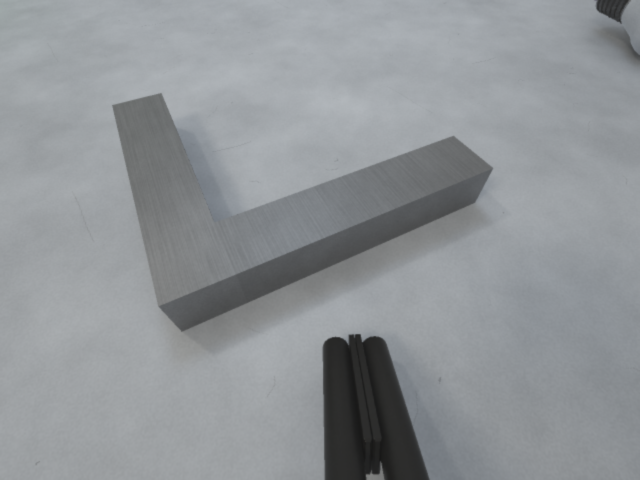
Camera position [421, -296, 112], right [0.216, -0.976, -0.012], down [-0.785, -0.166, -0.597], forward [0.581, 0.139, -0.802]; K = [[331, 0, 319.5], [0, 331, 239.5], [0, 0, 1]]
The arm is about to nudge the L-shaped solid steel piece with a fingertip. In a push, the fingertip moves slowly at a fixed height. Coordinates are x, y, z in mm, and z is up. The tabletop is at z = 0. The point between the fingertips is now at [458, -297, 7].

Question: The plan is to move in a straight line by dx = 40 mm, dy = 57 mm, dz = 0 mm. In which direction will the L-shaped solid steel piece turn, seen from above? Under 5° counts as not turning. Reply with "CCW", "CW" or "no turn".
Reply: CW

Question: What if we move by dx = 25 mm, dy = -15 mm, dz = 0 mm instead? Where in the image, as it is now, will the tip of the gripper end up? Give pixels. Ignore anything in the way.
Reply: [406, 287]
